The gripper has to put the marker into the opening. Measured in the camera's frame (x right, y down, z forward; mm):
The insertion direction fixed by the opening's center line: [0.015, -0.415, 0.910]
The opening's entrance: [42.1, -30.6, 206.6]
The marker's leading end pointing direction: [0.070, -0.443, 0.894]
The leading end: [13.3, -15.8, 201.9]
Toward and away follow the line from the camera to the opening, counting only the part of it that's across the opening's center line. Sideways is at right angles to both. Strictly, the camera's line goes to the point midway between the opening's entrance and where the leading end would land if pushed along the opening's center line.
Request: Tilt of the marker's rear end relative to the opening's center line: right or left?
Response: Left
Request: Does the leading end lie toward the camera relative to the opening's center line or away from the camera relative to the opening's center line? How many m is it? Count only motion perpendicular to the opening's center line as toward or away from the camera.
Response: Away, 0.0004 m
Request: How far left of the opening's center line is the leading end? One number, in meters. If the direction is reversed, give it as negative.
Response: 0.0309
